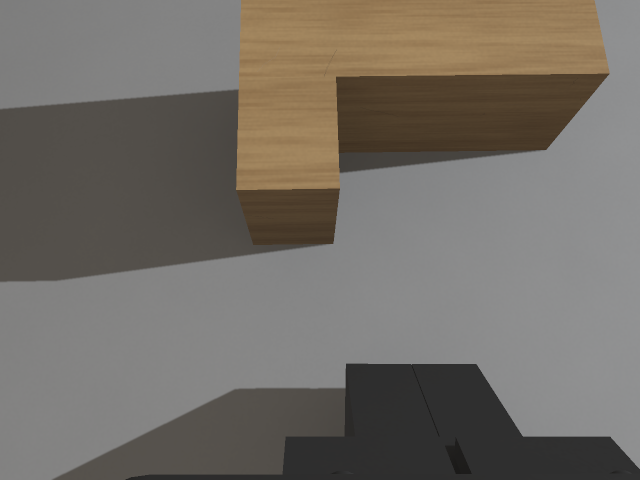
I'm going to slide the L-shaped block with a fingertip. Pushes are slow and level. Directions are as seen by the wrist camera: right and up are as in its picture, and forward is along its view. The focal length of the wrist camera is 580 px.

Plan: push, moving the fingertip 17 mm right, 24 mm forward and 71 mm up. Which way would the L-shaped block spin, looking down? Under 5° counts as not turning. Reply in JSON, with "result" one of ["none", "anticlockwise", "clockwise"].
{"result": "anticlockwise"}
